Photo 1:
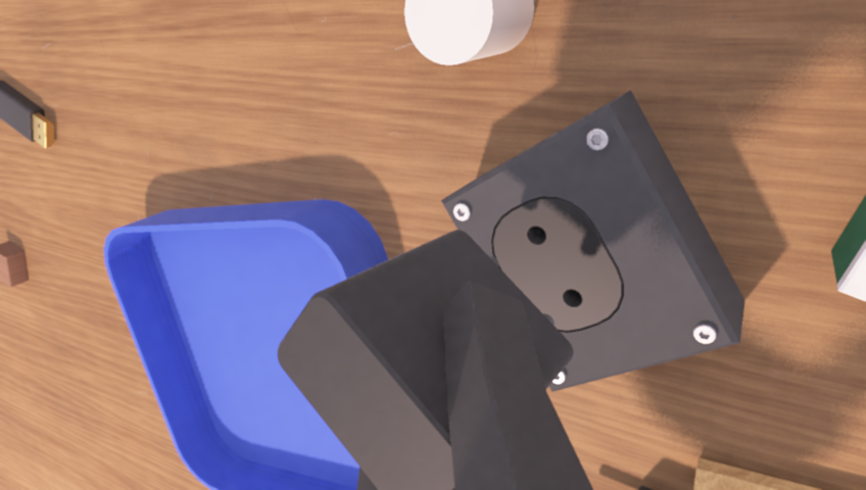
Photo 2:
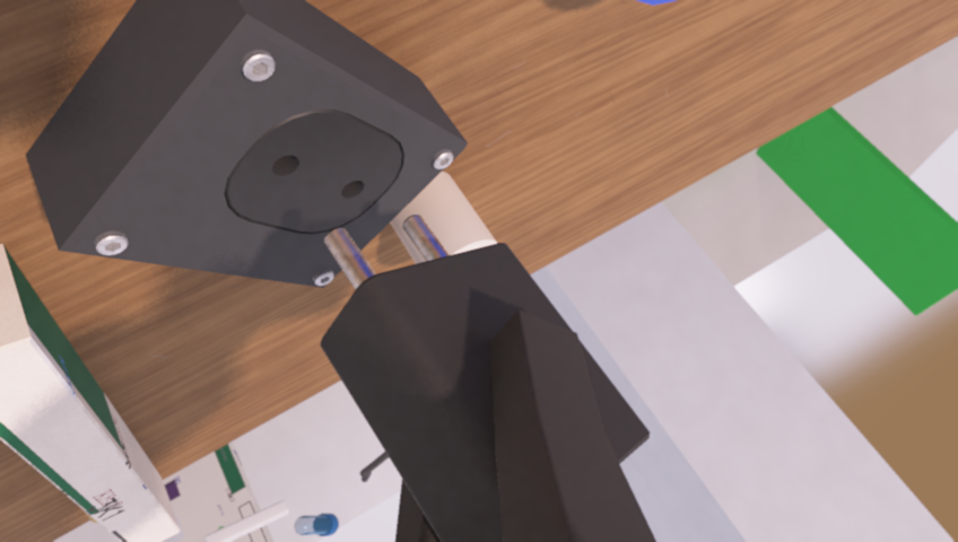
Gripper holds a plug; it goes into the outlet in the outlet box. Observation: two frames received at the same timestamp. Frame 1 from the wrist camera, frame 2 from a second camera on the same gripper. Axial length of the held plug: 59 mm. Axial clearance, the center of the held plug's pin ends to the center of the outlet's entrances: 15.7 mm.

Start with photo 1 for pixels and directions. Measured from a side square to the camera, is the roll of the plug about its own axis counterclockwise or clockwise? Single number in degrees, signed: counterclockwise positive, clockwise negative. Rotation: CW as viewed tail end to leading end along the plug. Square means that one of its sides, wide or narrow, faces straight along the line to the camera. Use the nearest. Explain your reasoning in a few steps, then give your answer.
Across its leading end, its midline runs from (485, 257) to (552, 328)
Square to the camera, that would run from (489, 254) to (548, 331)
So it's rolled about 7° counterclockwise
Answer: 7
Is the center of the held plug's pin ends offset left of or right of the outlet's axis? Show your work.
Leading end at (518, 292), outlet at (554, 267)
Gap along the axis ≈ 15.7 mm
Pushed straight in, it lands at (540, 267)
Its miss has a component of 14.4 px left
Scale that way ≈ 3.78 px/mm
Offset = 14.4 / 3.78 = 3.8 mm
Answer: Left
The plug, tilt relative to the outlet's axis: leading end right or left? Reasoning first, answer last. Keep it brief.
Leading end at (518, 292)
50 mm back along its center line: (397, 383)
If it were straight, that would be at (413, 413)
The difference has a component of 18.2 px left
At about 5.29 px/mm, that's 18.2 / 5.29 = 3.4 mm
Its tail end leans asin(3.4 / 50) = 4° that way, so its leading end points right
Answer: Right
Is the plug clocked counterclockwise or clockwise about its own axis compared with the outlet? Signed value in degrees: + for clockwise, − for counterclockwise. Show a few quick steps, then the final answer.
Across its leading end, its midline runs from (485, 257) to (552, 328)
Matched to the outlet, that would run from (497, 249) to (540, 335)
So it's rolled about 20° counterclockwise
Answer: -20
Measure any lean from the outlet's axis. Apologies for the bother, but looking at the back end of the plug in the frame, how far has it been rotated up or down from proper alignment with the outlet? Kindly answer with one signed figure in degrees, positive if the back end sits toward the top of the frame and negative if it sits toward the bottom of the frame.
+6°
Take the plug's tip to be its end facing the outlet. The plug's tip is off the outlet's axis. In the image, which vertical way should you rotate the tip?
Up
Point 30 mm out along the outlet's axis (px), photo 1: (511, 320)
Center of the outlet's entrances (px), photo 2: (321, 178)
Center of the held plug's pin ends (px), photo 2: (374, 226)
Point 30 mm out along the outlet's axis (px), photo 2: (391, 297)
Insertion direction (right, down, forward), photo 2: [-0.51, -0.76, 0.39]
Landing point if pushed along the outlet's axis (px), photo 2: (338, 167)
